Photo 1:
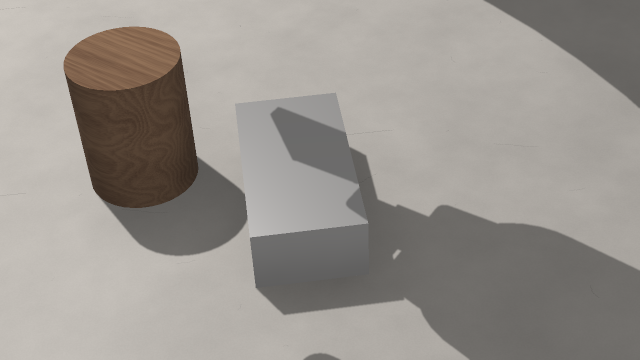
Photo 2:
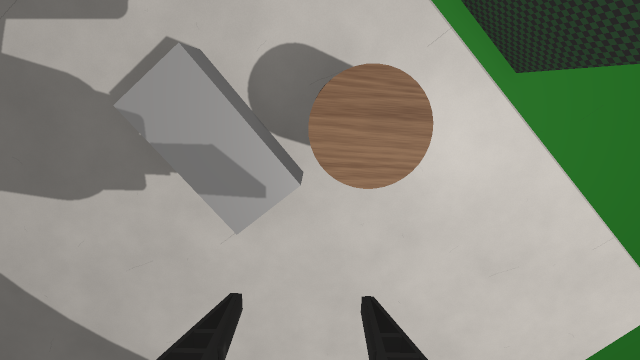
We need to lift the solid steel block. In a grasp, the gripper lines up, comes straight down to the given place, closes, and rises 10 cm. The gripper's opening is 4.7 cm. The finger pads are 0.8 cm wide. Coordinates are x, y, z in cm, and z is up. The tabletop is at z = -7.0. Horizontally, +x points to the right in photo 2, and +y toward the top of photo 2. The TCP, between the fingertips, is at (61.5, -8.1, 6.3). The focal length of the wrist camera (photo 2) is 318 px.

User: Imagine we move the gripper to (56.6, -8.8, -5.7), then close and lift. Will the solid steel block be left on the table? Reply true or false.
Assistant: true

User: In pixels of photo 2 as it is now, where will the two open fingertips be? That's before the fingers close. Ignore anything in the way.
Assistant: (216, 208) and (277, 209)

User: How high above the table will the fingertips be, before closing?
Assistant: 1.3 cm
